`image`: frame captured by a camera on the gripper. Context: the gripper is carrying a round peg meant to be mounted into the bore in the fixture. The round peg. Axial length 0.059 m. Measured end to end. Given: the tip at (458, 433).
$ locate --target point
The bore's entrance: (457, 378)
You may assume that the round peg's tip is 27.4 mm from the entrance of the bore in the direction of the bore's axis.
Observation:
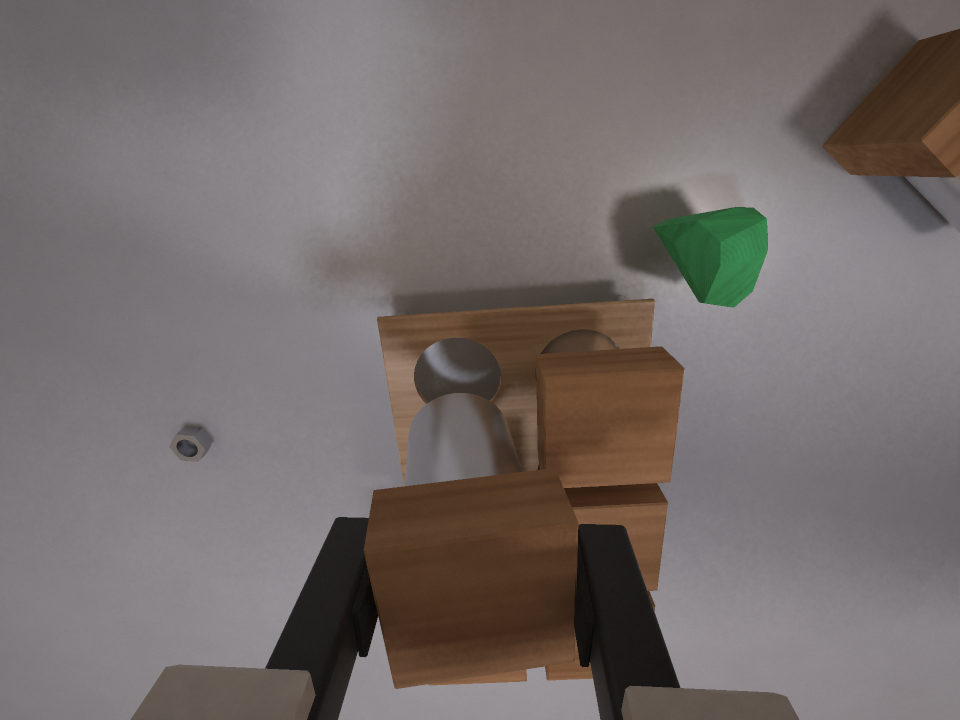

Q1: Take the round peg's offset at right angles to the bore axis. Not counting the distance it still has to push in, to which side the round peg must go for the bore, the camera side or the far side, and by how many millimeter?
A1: To the camera side, 5.1 mm.
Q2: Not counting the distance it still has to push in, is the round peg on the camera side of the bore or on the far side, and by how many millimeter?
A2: On the far side, 5.1 mm.
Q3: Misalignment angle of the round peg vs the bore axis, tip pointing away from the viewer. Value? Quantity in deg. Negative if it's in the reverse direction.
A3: 1
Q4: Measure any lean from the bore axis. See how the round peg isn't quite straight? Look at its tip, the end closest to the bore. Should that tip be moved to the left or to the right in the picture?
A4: Right
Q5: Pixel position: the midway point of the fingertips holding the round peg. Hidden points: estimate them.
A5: (478, 535)
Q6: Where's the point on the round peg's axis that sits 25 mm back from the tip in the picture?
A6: (465, 488)
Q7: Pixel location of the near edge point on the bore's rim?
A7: (460, 337)
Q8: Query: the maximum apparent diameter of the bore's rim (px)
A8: 87
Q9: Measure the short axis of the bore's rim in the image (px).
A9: 78
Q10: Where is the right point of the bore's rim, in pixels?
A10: (500, 381)
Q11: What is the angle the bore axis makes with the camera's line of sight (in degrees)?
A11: 26
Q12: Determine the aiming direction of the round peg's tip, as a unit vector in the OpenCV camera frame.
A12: [-0.10, -0.38, 0.92]
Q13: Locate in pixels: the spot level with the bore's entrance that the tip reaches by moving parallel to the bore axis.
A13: (461, 391)
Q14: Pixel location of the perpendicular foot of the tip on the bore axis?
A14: (453, 418)
